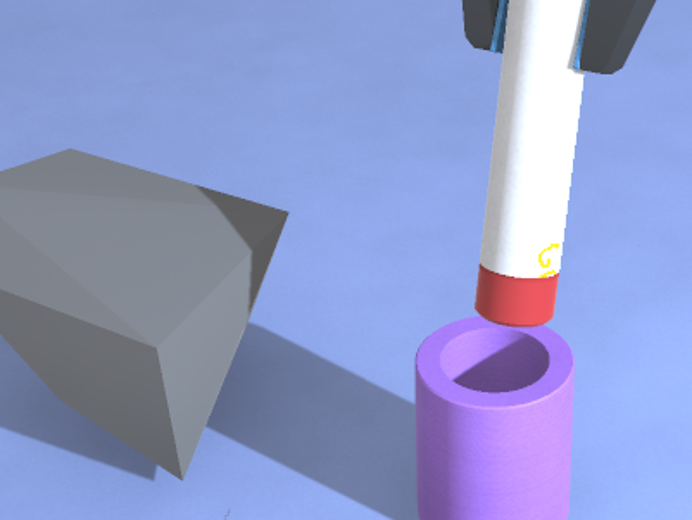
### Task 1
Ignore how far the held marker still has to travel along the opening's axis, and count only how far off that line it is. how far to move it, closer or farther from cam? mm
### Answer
farther, 1 mm
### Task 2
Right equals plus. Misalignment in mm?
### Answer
4 mm
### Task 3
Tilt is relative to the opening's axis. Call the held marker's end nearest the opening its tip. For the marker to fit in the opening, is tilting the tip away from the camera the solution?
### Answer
Yes
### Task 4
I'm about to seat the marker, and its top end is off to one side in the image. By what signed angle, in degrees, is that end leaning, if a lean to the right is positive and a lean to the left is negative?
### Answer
6°
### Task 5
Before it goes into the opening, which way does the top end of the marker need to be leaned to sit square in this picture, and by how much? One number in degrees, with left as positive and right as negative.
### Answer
6°
